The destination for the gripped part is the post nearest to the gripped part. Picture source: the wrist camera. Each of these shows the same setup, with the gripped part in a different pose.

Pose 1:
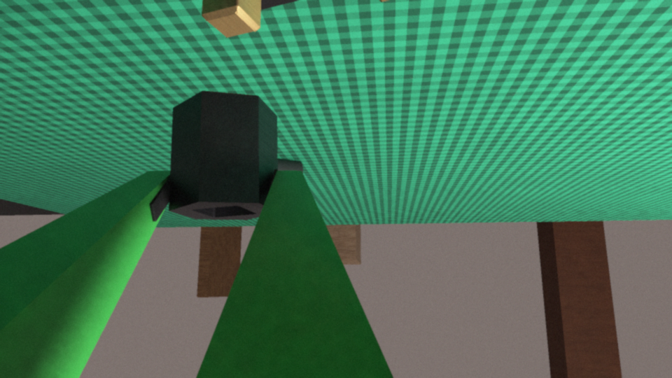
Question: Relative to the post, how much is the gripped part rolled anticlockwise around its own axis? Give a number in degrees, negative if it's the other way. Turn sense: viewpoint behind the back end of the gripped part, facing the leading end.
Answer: -9.1
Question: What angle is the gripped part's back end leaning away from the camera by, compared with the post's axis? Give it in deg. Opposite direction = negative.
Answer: -1.4
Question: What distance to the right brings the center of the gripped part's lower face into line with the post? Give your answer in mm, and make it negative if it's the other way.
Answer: +0.1
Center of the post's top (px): [231, 26]
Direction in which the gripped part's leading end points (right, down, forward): [-0.04, -0.97, 0.23]

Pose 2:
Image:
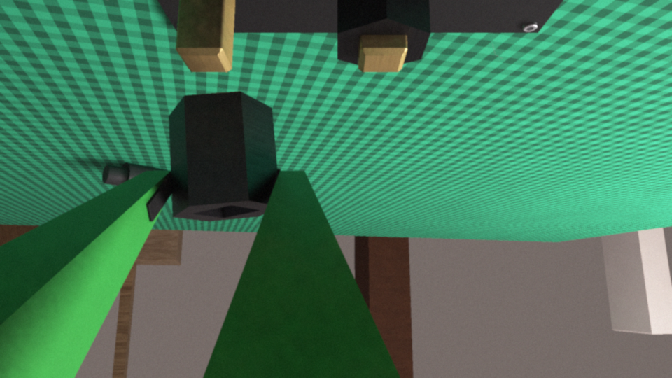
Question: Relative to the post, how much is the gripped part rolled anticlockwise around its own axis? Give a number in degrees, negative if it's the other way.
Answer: +26.2
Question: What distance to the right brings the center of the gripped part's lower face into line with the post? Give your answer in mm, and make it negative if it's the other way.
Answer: -5.1
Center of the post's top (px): [204, 64]
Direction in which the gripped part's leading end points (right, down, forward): [-0.11, -0.97, 0.21]
